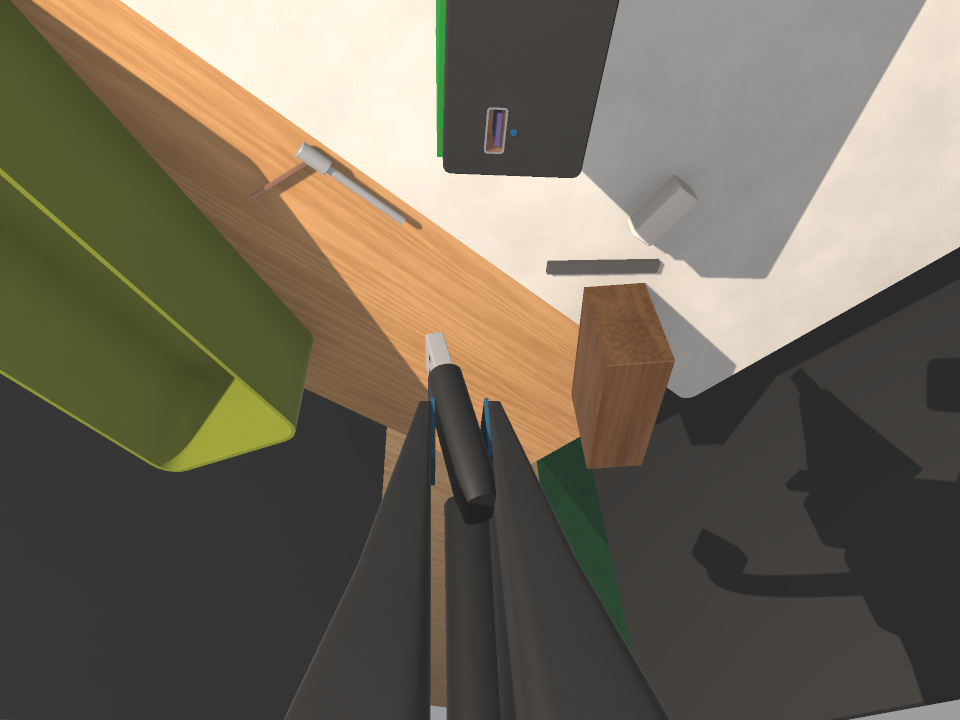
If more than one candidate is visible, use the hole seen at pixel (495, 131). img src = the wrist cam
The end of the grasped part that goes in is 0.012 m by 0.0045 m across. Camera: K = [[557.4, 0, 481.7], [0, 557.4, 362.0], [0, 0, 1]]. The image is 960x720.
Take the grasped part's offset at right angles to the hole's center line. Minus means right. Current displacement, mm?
21 mm
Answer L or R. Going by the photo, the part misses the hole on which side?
L
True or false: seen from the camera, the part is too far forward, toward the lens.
False
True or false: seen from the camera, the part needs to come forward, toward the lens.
True
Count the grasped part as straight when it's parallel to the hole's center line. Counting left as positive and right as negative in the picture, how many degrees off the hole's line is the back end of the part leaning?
-12°
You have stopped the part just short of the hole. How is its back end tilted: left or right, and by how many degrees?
Right, 12°
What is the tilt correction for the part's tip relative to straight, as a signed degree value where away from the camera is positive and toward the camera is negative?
+2°
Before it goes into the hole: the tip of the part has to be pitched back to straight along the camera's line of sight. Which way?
Away from the lens
